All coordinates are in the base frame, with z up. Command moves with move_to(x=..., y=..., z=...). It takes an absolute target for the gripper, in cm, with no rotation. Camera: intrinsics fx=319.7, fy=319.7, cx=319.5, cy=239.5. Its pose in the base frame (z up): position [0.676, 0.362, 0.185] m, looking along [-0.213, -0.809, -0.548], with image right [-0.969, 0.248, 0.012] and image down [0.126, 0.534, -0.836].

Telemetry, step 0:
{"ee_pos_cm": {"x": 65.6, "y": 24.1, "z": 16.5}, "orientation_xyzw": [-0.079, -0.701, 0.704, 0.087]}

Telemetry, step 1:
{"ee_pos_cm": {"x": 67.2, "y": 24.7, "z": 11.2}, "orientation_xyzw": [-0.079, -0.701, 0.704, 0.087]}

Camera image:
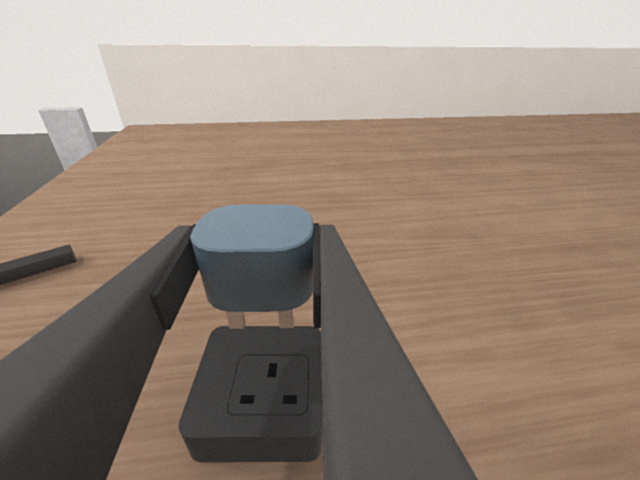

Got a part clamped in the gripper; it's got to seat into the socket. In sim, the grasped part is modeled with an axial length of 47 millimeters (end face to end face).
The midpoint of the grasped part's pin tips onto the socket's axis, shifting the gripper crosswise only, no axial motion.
move_to(x=67.4, y=25.2, z=11.2)
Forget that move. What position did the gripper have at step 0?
{"x": 65.6, "y": 24.1, "z": 16.5}
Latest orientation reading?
[-0.079, -0.701, 0.704, 0.087]
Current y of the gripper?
24.7
